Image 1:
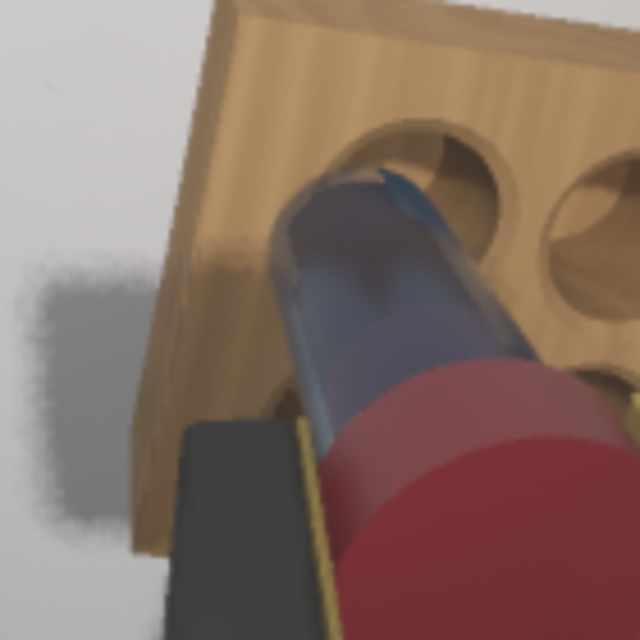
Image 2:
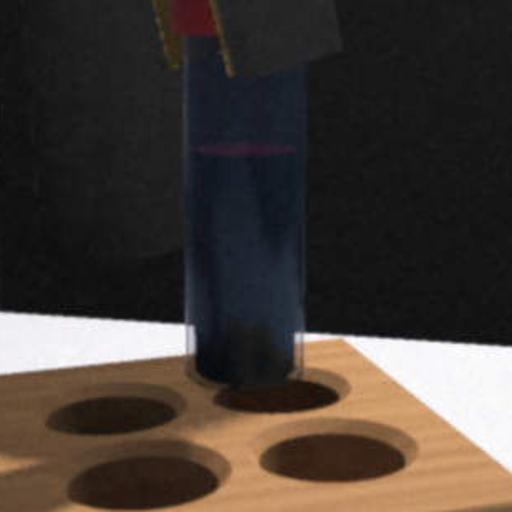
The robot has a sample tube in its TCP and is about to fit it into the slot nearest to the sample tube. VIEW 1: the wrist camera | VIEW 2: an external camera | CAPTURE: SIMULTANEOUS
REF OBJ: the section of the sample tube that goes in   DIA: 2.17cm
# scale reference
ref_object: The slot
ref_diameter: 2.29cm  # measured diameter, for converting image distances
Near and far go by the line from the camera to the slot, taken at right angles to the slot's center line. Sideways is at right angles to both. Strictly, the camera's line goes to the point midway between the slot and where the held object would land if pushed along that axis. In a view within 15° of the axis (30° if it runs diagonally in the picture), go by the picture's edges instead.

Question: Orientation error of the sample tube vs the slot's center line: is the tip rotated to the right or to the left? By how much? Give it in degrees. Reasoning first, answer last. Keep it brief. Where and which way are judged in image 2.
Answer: Tip at (244, 376)
50 mm back along its center line: (244, 103)
If it were straight, that would be at (236, 104)
The difference has a component of 8.0 px to the right
At about 5.61 px/mm, that's 8.0 / 5.61 = 1.4 mm
Its rear end leans asin(1.4 / 50) = 2° that way, so its tip points to the left
So: 2 deg left
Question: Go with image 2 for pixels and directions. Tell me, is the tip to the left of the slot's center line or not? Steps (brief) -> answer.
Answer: Tip at (244, 376), slot at (275, 388)
Gap along the axis ≈ 0.5 mm
Pushed straight in, it lands at (244, 379)
Its miss has a component of 30.9 px to the left
Scale that way ≈ 5.51 px/mm
Offset = 30.9 / 5.51 = 5.6 mm
So: Yes
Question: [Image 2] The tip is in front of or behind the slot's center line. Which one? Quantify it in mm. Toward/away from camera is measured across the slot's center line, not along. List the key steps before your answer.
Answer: Image 2: tip at (244, 376), slot at (275, 388)
Image 1: tip at (355, 248), slot at (414, 223)
Let g be the gap along the axis, d the offset away from image 2's camera, and s the offset to the right in image 2
s ≈ -5.6 mm
In image 2 it looks 2.2 mm out along the axis: 0.95 g + 0.32 d = 2.2
In image 1 it looks -1.0 mm out along the axis: 0.4 g - 0.76 d - 0.51 s = -1.0
Solving: g = 0.5 mm, d = 5.3 mm
So: 5.3 mm behind
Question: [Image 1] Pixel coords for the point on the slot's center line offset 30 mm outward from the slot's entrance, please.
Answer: (472, 324)
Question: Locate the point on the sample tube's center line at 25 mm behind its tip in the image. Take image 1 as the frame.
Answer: (391, 327)
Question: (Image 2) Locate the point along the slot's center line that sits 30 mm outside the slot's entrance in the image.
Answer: (271, 223)
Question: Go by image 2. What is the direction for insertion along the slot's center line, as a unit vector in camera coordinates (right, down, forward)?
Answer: [0.03, 0.99, 0.14]
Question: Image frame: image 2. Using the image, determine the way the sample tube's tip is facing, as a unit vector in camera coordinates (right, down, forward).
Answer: [0.00, 0.99, 0.12]
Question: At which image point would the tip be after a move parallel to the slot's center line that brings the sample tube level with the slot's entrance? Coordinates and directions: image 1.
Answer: (354, 246)
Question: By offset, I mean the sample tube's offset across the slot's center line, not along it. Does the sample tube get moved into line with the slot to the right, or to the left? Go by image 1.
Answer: right
